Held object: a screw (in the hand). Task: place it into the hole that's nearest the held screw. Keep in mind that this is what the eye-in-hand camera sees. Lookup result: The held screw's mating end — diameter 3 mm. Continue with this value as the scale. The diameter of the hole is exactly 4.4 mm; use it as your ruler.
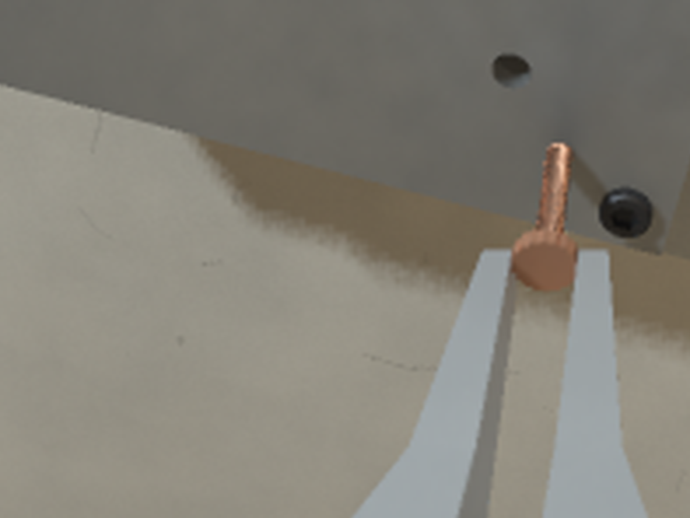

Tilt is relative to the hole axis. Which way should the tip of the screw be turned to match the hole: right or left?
Right
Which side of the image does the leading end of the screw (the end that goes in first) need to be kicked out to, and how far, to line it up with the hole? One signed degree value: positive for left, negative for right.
-6.2°
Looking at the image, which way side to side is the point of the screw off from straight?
Left
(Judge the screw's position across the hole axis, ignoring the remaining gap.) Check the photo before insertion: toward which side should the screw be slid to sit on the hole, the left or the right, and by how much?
The left, 8.1 mm
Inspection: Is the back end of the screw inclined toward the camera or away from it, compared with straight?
The back end is inclined 3.6° away from the camera.
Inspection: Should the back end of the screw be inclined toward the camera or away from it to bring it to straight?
The back end should be inclined 3.6° toward the camera.
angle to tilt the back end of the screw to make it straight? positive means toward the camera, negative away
+3.6°
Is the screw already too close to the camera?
No
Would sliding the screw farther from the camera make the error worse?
Yes
